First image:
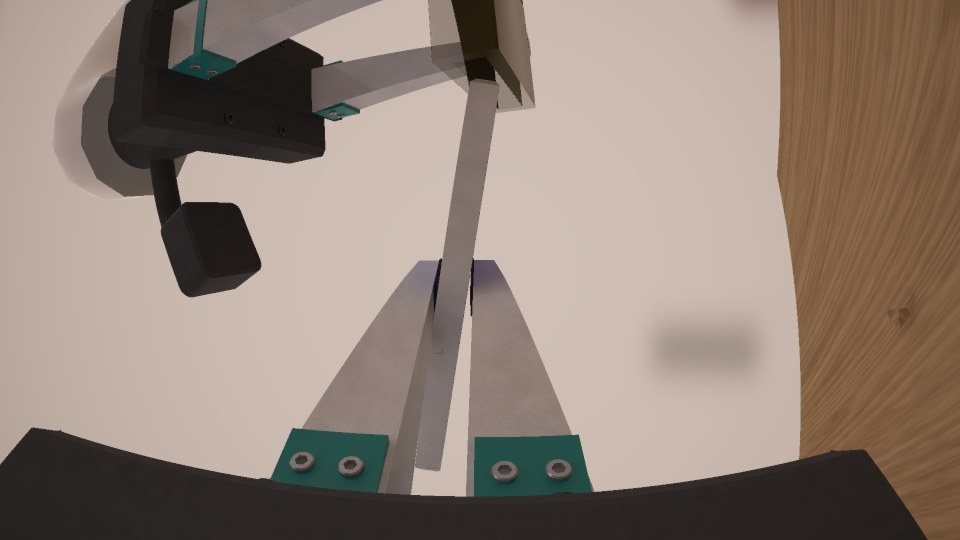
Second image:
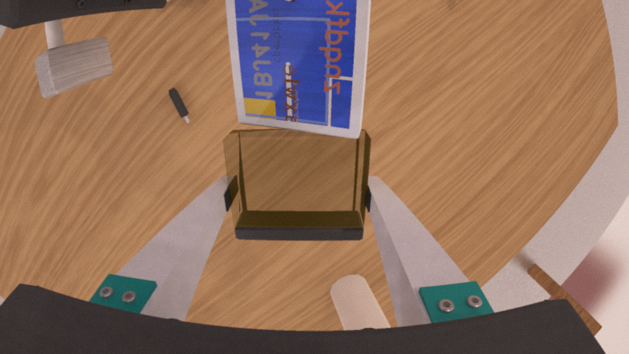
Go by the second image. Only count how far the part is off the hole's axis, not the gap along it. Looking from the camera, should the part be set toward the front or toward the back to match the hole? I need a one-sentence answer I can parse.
It should be set toward the back.
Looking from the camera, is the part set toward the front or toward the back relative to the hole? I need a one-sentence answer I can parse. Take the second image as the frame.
It is set toward the front.
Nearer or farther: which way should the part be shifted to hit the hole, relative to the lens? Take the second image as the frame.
Farther
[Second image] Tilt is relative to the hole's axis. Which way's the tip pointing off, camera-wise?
Away from the camera.
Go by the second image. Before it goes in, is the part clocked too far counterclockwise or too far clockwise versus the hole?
clockwise
